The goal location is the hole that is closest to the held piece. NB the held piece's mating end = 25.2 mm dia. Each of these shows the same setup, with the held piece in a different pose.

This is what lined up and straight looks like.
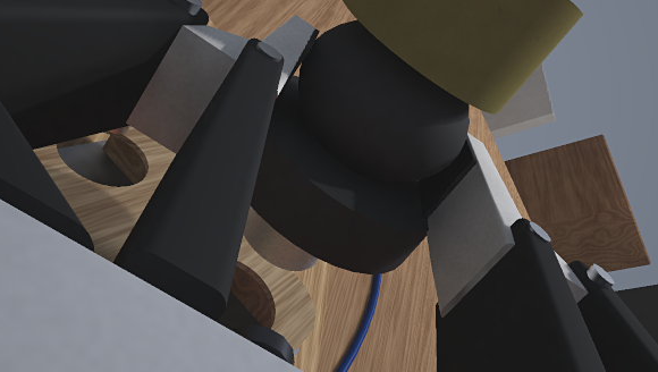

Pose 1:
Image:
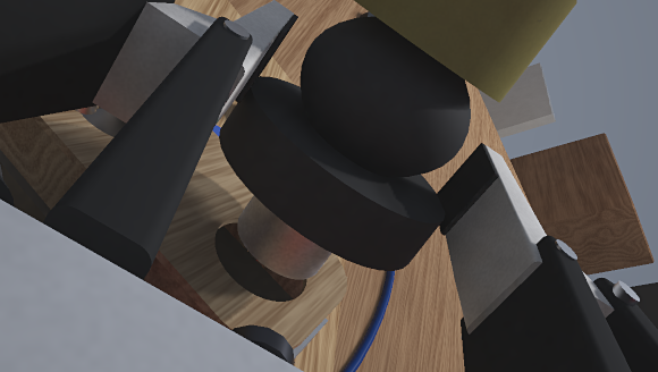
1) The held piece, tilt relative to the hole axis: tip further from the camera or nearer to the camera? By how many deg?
nearer, 6.9 degrees
